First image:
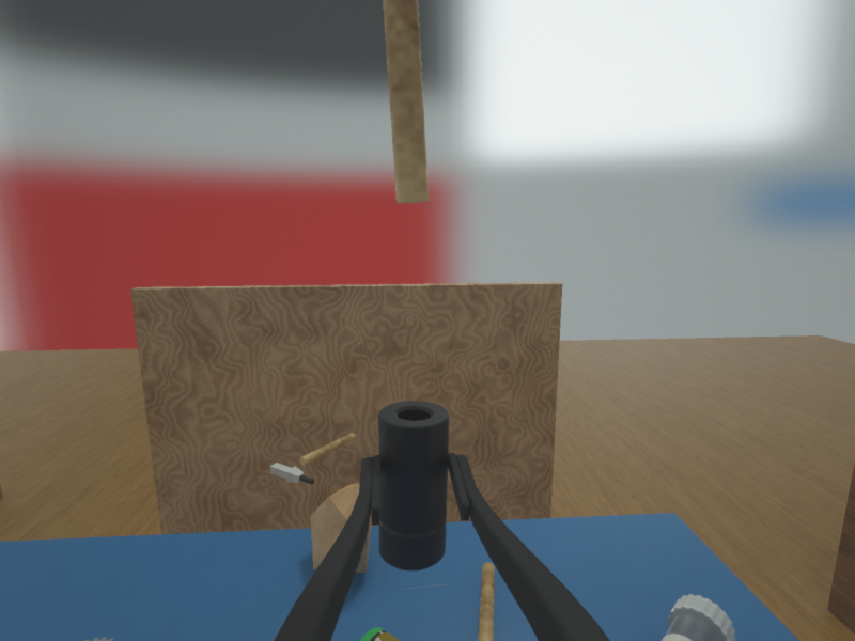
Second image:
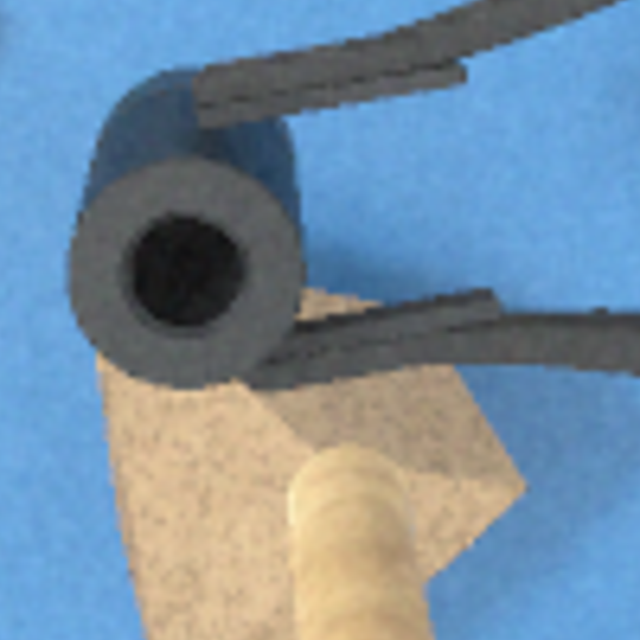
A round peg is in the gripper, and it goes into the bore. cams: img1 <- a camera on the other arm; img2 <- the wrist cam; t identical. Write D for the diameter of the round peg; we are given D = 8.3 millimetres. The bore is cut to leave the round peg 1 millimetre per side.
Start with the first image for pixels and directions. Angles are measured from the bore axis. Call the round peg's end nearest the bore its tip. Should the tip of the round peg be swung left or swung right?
It should be swung left.
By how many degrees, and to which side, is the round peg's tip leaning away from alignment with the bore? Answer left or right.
4.3 degrees, right
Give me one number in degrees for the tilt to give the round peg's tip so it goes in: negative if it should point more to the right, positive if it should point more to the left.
+4.3°
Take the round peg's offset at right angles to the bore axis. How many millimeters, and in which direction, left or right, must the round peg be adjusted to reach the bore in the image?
1.1 mm, right
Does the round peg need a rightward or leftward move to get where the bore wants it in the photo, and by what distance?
Rightward, 1.1 mm
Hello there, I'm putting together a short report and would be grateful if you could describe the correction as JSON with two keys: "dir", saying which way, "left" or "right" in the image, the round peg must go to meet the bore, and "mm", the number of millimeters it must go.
{"dir": "right", "mm": 1.1}
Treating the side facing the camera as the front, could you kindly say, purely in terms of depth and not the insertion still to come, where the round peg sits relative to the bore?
In front of it
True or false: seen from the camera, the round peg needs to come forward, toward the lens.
False
